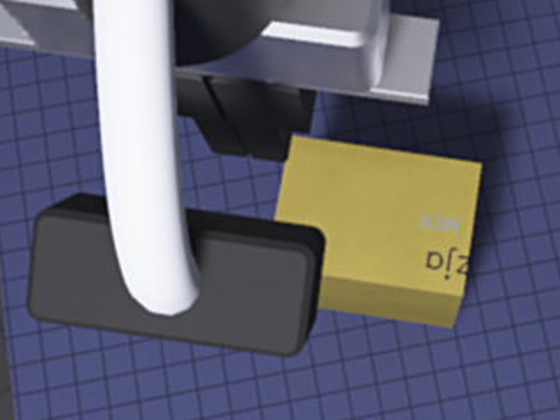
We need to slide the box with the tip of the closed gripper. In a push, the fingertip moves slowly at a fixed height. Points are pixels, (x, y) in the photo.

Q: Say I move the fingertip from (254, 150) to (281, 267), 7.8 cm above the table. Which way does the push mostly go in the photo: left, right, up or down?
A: down

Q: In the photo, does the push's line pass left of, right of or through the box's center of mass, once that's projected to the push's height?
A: Left of it

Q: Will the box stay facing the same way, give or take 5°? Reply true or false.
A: false
